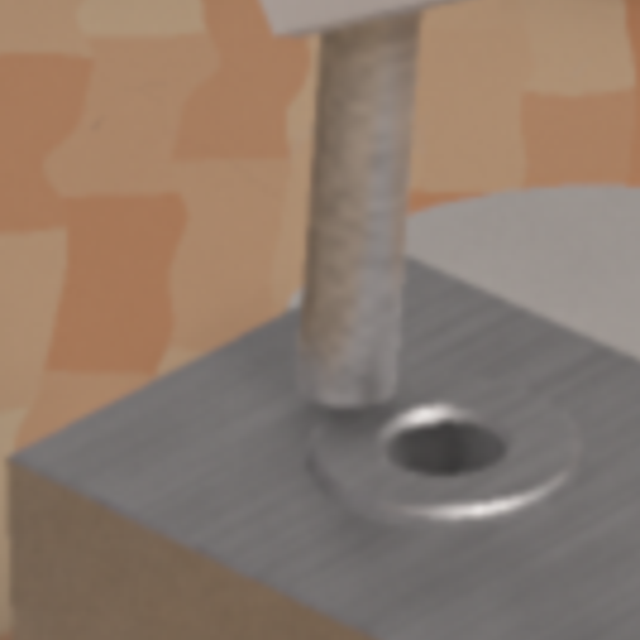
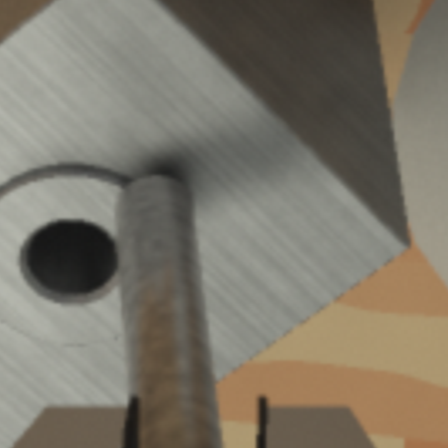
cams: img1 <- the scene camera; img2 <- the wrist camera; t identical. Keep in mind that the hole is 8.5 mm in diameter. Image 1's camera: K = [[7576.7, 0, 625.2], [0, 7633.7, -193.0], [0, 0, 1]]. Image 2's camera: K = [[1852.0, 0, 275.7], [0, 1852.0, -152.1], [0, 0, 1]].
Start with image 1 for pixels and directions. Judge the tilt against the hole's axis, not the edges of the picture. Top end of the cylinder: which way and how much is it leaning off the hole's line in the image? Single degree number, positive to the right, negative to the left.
4°

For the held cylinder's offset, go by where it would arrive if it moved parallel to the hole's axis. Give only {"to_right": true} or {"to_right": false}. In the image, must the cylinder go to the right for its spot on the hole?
{"to_right": true}

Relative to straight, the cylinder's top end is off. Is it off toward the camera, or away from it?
away

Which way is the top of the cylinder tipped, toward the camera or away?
away

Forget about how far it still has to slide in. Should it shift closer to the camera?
Yes
